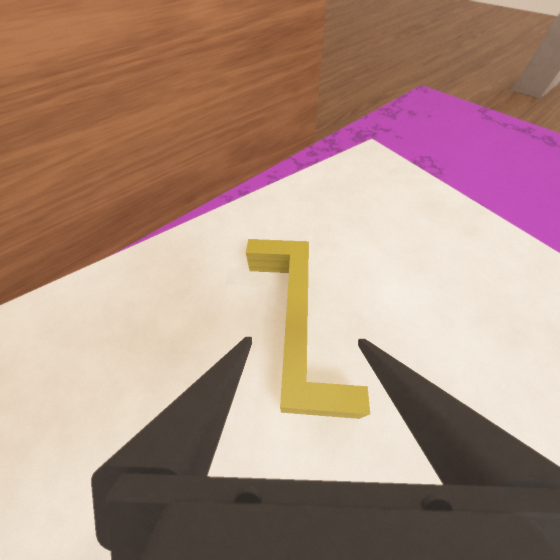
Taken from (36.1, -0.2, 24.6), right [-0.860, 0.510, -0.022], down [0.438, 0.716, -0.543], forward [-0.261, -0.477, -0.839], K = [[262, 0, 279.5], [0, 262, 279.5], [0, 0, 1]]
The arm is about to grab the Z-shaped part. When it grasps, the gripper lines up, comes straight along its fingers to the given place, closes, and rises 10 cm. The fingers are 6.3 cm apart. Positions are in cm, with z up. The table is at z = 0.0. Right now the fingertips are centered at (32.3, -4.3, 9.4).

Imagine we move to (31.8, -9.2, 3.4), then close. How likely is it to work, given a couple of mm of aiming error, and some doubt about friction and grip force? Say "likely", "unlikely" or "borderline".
borderline

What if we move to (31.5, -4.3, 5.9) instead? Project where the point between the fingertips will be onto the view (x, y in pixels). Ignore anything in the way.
(311, 352)

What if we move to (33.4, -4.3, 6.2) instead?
(289, 364)

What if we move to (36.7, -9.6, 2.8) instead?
(224, 342)

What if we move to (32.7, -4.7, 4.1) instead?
(294, 363)
